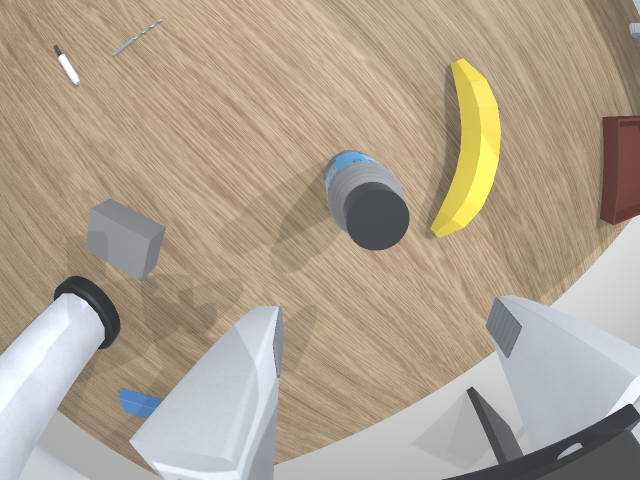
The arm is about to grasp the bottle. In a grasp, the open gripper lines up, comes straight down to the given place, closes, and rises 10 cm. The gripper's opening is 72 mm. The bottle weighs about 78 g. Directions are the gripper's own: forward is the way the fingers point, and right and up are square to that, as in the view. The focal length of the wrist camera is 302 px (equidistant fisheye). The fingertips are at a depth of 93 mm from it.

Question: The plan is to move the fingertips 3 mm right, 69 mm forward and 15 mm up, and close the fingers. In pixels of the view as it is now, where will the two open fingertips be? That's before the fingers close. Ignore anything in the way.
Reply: [299, 211] and [436, 211]

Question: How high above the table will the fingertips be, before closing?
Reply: 77 mm

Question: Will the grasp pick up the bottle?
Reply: Yes.
